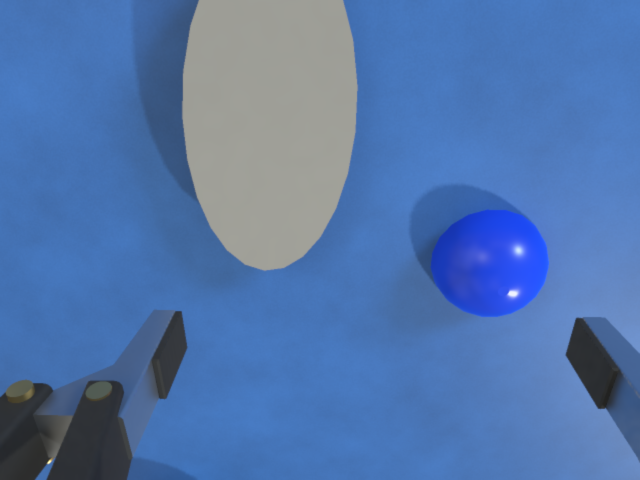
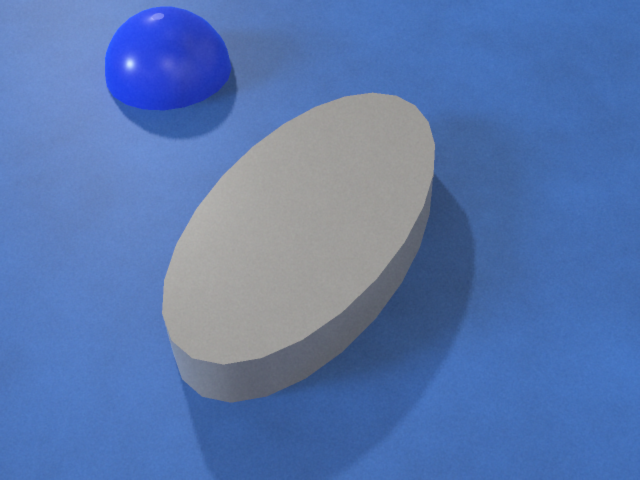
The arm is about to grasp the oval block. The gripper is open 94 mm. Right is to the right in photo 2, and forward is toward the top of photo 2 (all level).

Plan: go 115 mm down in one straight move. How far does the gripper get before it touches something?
About 105 mm
